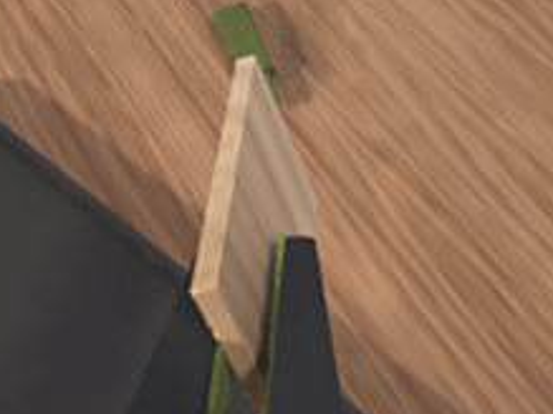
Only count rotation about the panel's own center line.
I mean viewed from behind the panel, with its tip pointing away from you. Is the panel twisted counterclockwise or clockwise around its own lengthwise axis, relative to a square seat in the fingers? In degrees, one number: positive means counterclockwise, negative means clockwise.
+16
